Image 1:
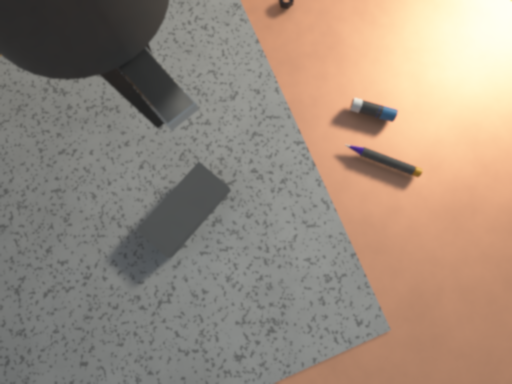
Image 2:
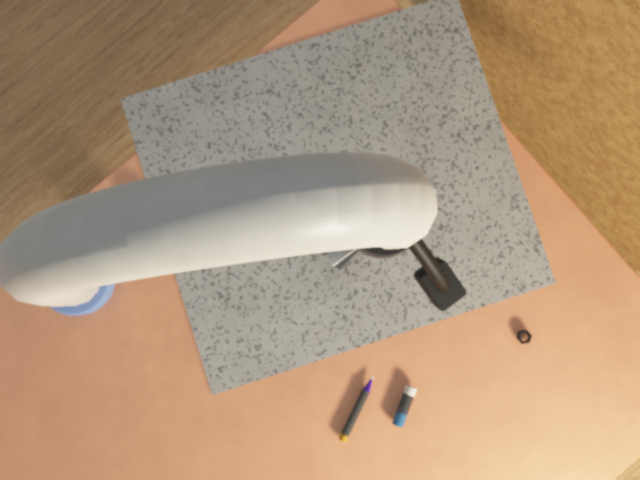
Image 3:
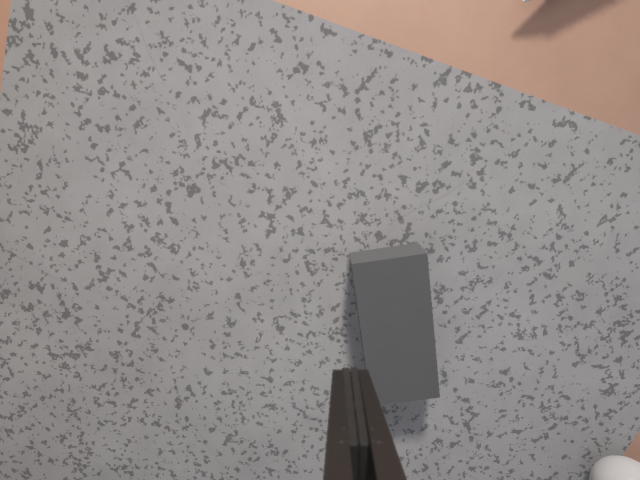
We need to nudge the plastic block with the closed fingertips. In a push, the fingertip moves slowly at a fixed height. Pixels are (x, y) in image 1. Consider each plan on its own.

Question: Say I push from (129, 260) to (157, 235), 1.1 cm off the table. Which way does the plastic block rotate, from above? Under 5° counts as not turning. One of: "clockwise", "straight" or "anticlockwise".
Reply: straight

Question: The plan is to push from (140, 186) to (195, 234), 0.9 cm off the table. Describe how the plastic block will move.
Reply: It slides, and turns counterclockwise by about 45° (seen from above).

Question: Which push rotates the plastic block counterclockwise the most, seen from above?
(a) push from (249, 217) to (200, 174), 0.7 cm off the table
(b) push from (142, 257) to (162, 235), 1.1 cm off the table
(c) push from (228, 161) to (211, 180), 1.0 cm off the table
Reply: (a)
